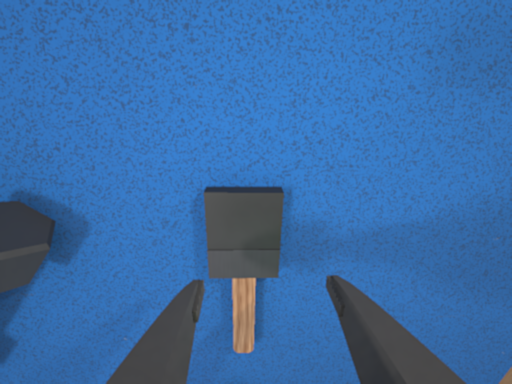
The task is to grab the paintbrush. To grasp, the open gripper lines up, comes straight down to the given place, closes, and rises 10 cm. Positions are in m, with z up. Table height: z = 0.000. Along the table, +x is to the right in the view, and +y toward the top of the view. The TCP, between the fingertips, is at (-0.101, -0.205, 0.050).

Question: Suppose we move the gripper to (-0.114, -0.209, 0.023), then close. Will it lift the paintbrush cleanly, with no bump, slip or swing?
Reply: No.

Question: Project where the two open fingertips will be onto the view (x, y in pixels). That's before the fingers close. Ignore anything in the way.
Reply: (192, 261) and (294, 258)

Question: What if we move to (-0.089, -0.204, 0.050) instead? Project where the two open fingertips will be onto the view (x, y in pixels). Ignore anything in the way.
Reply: (224, 283) and (345, 279)

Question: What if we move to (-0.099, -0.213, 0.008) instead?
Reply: (217, 252) and (309, 249)
